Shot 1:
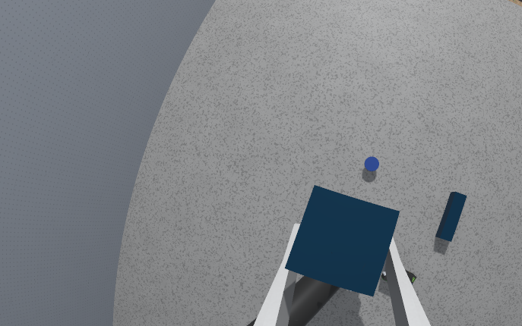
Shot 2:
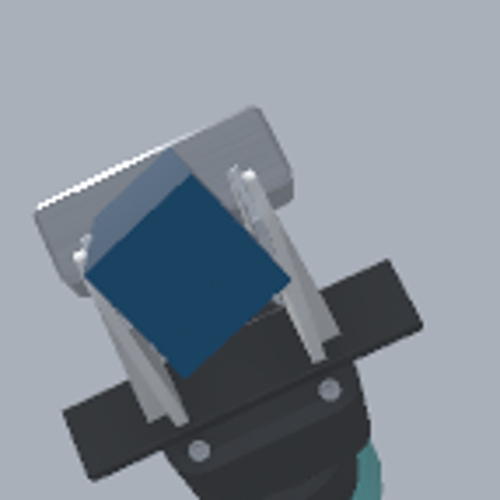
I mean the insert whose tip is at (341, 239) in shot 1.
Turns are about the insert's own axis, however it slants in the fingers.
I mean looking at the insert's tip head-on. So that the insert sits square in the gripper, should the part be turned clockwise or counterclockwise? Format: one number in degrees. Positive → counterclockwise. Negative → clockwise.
-18
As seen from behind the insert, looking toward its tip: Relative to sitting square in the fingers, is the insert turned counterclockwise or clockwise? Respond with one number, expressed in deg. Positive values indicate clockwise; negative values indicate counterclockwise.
18
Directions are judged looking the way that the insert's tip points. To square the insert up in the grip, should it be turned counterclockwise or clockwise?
counterclockwise
